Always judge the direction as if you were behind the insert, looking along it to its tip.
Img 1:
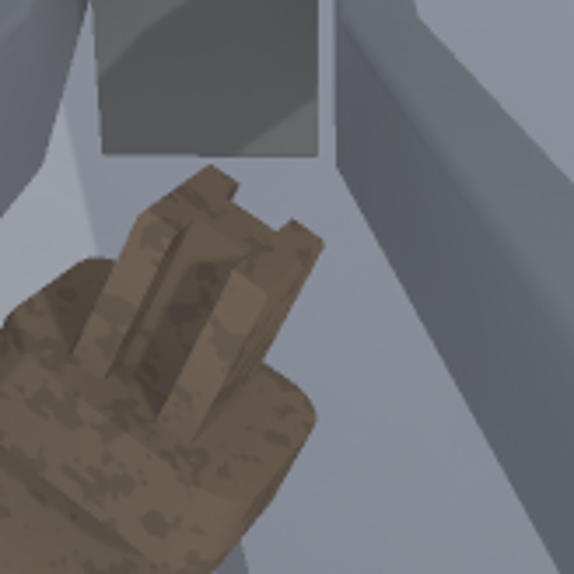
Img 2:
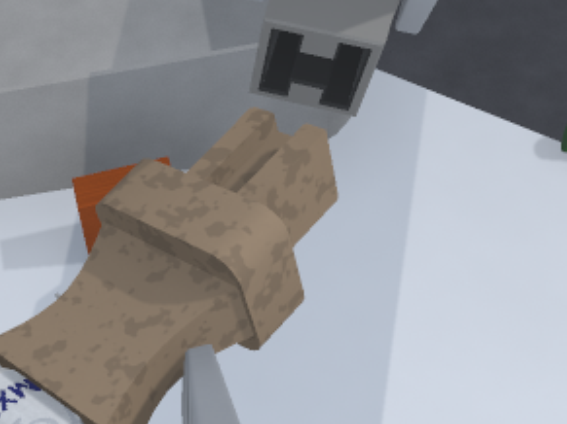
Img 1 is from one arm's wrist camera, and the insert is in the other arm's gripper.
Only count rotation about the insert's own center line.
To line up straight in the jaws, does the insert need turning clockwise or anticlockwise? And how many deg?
24° clockwise

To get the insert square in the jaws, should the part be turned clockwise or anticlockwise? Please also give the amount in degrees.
24° clockwise
